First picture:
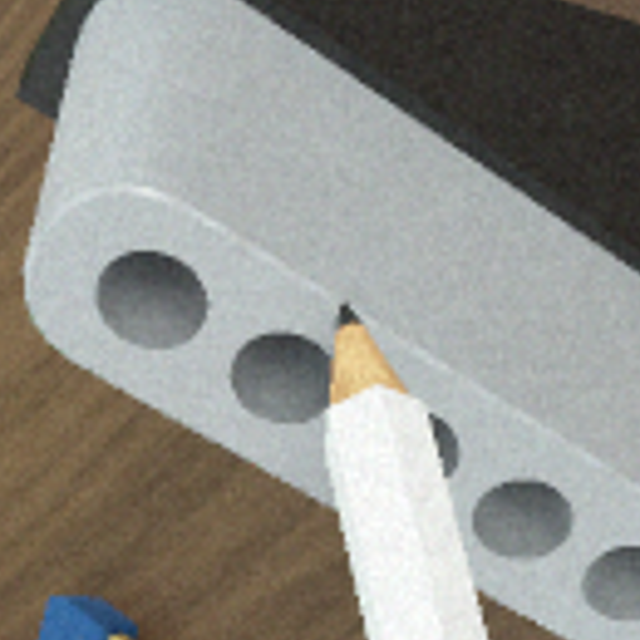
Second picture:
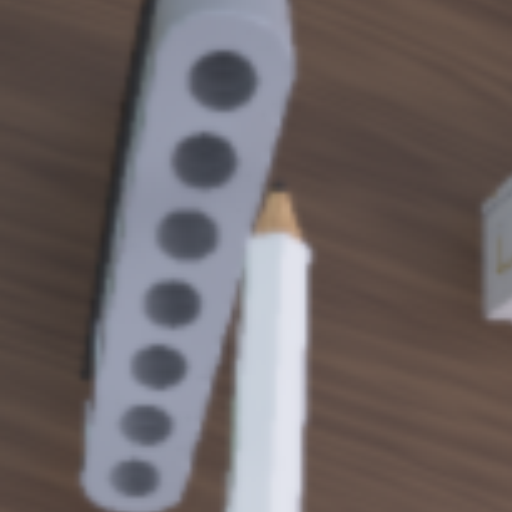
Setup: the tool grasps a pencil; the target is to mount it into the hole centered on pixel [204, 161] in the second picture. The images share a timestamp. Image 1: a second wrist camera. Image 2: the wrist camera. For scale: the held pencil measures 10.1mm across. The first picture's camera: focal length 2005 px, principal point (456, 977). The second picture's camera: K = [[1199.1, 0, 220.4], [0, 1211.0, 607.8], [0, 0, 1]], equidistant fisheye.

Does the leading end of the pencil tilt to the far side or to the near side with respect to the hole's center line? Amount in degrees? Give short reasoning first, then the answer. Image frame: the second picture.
Leading end at (279, 180)
50 mm back along its center line: (265, 450)
If it were straight, that would be at (293, 389)
The difference has a component of 69.3 px to the far side
At about 5.6 px/mm, that's 69.3 / 5.6 = 12.4 mm
Its rear end leans asin(12.4 / 50) = 14° that way, so its leading end points to the near side
Answer: 14 degrees to the near side
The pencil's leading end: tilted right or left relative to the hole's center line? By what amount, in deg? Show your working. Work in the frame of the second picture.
Leading end at (279, 180)
50 mm back along its center line: (265, 450)
If it were straight, that would be at (293, 389)
The difference has a component of 26.9 px left
At about 7.61 px/mm, that's 26.9 / 7.61 = 3.5 mm
Its rear end leans asin(3.5 / 50) = 4° that way, so its leading end points right
Answer: 4 degrees right
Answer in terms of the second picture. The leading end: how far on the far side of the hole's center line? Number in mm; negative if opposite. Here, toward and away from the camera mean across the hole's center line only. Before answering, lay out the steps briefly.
The second picture: leading end at (279, 180), hole at (204, 161)
The first picture: leading end at (344, 307), hole at (284, 379)
Let g be the gap along the axis, d the offset away from the second picture's camera, and s the offset to the right in the second picture
s ≈ 11.8 mm
In the second picture it looks 2.8 mm out along the axis: 0.51 g + 0.86 d - 0.05 s = 2.8
In the first picture it looks 5.0 mm across the axis (right is positive): 0.97 d + 0.25 s = 5.0
Solving: g = 3.1 mm, d = 2.1 mm
Answer: +2.1
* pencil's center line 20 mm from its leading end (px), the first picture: (384, 465)
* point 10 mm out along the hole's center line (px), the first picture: (278, 442)
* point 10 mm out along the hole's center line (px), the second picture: (203, 194)
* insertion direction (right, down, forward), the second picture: [0.00, -0.79, 0.62]
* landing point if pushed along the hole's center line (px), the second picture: (278, 170)
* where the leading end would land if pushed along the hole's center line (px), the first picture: (345, 288)
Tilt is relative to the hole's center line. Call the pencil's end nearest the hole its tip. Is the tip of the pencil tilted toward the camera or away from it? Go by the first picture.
toward
